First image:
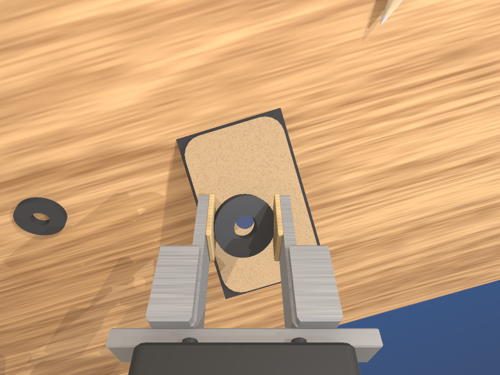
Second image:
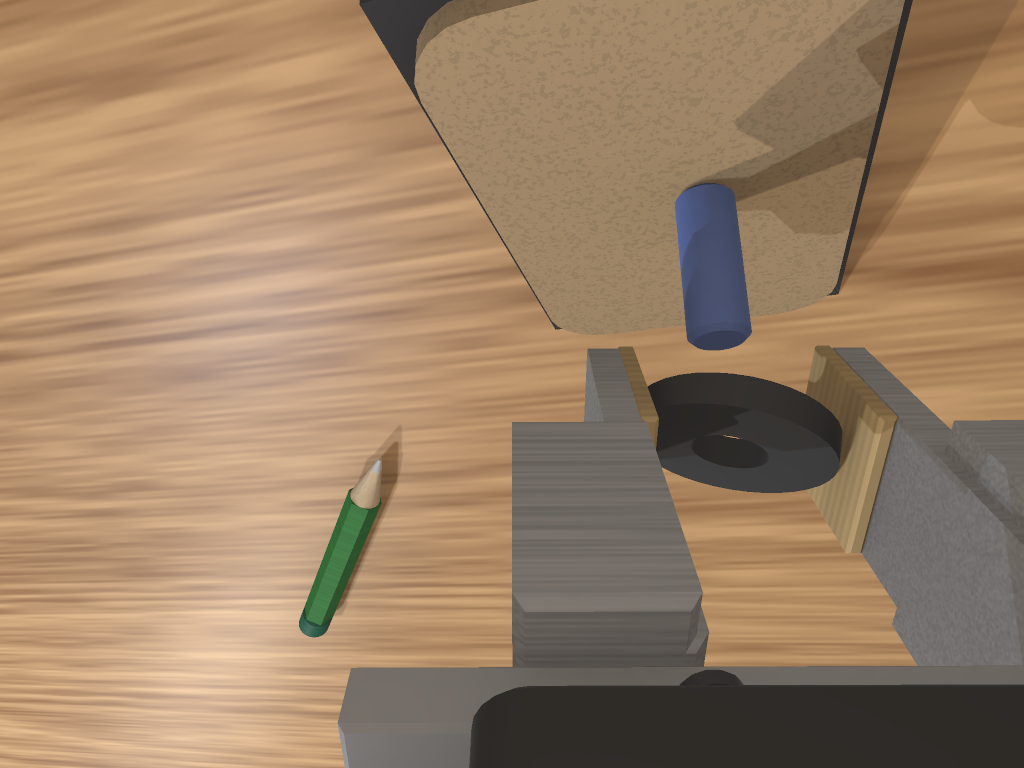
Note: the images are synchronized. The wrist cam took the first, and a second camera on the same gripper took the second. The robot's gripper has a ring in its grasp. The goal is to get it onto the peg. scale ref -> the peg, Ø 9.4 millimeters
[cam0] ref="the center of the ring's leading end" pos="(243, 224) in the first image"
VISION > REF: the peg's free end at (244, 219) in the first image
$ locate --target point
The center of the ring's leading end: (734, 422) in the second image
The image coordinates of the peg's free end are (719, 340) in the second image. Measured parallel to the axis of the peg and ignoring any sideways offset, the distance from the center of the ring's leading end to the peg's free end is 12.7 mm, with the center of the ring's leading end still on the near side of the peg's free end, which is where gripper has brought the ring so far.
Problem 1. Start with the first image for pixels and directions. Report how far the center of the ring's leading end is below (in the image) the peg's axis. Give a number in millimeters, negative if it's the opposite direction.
0.0

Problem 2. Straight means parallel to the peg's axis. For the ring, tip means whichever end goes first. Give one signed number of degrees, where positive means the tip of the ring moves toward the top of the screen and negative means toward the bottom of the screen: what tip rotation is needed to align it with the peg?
-5.8

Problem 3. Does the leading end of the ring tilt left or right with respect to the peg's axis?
left

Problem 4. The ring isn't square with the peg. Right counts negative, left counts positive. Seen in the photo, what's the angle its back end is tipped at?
-16.2°

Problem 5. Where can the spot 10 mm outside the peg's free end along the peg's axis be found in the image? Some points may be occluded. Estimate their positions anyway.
(244, 223)

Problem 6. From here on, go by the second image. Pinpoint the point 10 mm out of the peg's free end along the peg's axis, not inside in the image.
(726, 404)

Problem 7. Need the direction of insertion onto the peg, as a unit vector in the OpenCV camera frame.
[0.00, -0.94, 0.34]

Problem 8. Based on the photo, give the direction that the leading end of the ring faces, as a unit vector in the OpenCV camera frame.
[0.28, -0.86, 0.42]

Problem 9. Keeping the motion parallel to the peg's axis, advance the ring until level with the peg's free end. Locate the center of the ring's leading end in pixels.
(725, 340)

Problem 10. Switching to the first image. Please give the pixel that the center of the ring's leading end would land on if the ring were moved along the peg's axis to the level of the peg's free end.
(243, 219)

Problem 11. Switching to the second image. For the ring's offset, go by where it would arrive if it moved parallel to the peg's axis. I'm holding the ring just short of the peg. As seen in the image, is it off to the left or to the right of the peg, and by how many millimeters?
To the right, 0.8 mm

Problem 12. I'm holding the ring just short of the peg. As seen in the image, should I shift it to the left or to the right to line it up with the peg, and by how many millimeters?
To the left, 0.8 mm
